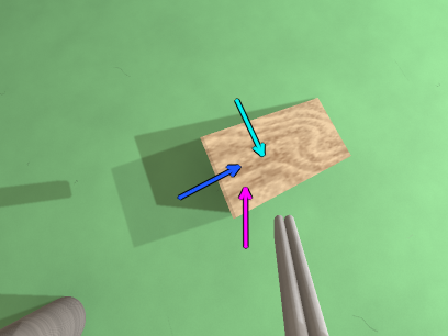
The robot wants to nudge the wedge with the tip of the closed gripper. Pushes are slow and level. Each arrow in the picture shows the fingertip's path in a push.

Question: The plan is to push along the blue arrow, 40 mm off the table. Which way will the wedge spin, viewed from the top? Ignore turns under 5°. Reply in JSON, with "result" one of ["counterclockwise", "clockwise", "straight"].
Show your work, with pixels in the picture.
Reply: The push goes from (179, 197) to (238, 167).
In the picture, it goes mostly right.
The center of mass is at (264, 157). Projected to the push's height, it's at (265, 153).
The push's line passes through the center of mass.
Pushing right, through the center of mass, slides it with almost no turn.
Answer: {"result": "straight"}
